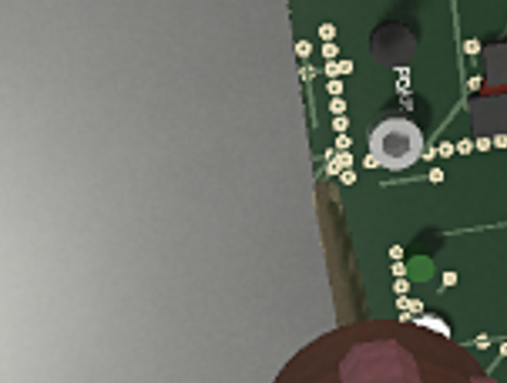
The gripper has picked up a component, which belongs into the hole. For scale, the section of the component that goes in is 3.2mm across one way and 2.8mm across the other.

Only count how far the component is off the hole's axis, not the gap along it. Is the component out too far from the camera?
No
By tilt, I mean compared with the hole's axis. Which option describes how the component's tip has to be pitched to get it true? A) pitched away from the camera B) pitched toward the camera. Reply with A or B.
B
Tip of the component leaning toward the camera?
No
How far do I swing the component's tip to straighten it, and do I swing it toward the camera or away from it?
3°, toward the camera
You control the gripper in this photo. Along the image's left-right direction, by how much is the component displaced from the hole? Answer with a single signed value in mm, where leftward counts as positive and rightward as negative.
+10.1 mm
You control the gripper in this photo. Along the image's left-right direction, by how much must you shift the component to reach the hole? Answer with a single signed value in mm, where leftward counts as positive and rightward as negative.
-10.1 mm
